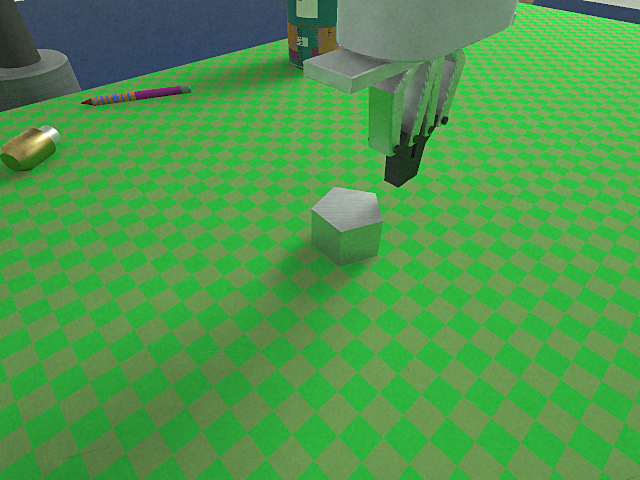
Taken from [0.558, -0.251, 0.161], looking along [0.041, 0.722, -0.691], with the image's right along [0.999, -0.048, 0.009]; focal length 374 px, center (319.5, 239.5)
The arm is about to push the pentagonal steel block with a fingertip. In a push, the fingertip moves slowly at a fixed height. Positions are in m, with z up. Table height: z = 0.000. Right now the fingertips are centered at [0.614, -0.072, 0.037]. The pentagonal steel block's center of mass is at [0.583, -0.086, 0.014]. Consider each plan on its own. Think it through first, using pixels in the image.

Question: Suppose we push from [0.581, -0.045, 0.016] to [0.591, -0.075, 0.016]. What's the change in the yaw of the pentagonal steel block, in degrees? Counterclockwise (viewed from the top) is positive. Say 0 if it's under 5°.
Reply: Center of mass: [347, 225]
Path: [338, 183] to [358, 210]
Looking along the push, its line passes 0.011 m left of the center of mass.
Pushing on the left turns it clockwise.
Answer: -13

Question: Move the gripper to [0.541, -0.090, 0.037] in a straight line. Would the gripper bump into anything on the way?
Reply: Path of the gripper's tip: [400, 177] to [272, 199]
Height above the table: 0.037 m to 0.037 m
Nothing is in the way.
Answer: No.

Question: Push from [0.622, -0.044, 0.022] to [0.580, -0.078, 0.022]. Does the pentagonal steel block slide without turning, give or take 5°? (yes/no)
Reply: Center of mass: [347, 225]
Path: [400, 173] to [341, 206]
Looking along the push, its line passes 0.008 m right of the center of mass.
Pushing on the right turns it counterclockwise.
Answer: no

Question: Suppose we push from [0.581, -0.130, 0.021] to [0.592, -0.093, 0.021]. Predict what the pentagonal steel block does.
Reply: Center of mass: [347, 225]
Path: [351, 273] to [364, 223]
Looking along the push, its line passes 0.011 m right of the center of mass.
Pushing on the right turns it counterclockwise.
Answer: It slides, and turns counterclockwise by about 25° (seen from above).

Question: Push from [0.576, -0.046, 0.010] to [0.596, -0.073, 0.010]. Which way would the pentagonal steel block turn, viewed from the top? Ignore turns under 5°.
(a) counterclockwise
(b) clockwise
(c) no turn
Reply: Center of mass: [347, 225]
Path: [330, 191] to [365, 216]
Looking along the push, its line passes 0.018 m left of the center of mass.
Pushing on the left turns it clockwise.
Answer: b
